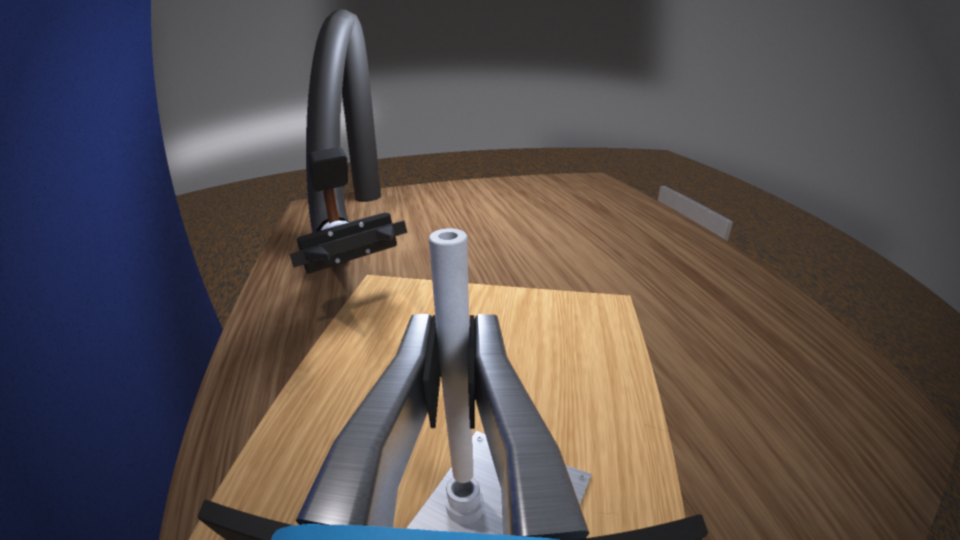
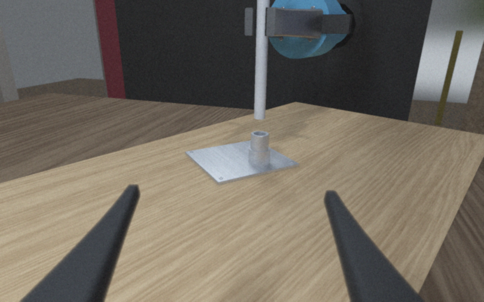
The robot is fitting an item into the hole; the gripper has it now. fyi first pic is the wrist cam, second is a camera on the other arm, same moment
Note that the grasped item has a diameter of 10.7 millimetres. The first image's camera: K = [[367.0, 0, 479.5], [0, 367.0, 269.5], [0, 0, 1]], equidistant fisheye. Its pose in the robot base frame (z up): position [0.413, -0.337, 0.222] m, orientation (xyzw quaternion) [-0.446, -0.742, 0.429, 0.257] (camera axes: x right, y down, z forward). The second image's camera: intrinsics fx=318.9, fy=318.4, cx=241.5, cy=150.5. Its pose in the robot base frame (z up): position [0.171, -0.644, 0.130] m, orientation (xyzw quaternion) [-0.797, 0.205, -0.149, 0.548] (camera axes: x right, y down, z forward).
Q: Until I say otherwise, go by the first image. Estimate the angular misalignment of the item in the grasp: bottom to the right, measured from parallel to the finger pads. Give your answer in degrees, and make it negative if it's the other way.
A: 0

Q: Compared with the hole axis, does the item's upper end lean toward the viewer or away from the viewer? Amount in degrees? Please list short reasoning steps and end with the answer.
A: Bottom at (463, 473)
50 mm back along its center line: (458, 417)
If it were straight, that would be at (458, 417)
The difference has a component of 0.0 px toward the viewer
At about 1.91 px/mm, that's 0.0 / 1.91 = 0.0 mm
Its upper end leans asin(0.0 / 50) = 0° that way
So: 0 deg

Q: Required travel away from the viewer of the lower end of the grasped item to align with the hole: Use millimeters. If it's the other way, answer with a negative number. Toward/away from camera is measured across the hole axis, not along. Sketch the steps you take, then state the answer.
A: The first image: bottom at (463, 473), hole at (462, 488)
The second image: bottom at (259, 118), hole at (260, 133)
Let g be the gap along the axis, d the offset away from the first image's camera, and s the offset to the right in the first image
s ≈ 0.8 mm
In the first image it looks 7.5 mm out along the axis: 0.44 g + 0.9 d = 7.5
In the second image it looks 15.1 mm out along the axis: 0.95 g - 0.28 d + 0.12 s = 15.1
Solving: g = 16.0 mm, d = 0.5 mm
So: -0.5

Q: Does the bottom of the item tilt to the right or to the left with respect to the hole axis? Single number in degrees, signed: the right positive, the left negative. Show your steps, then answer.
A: Bottom at (463, 473)
50 mm back along its center line: (458, 417)
If it were straight, that would be at (458, 417)
The difference has a component of 0.0 px to the right
At about 2.45 px/mm, that's 0.0 / 2.45 = 0.0 mm
Its upper end leans asin(0.0 / 50) = 0° that way
So: 0
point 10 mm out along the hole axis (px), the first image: (462, 480)
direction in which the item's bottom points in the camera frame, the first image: [0.00, 0.87, 0.50]
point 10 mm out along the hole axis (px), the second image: (260, 123)
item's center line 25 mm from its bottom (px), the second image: (260, 92)
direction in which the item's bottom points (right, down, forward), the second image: [-0.01, 0.93, 0.36]
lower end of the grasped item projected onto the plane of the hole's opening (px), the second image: (259, 133)
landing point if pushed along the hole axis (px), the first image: (464, 487)

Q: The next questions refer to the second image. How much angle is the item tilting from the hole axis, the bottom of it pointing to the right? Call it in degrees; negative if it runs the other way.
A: 0
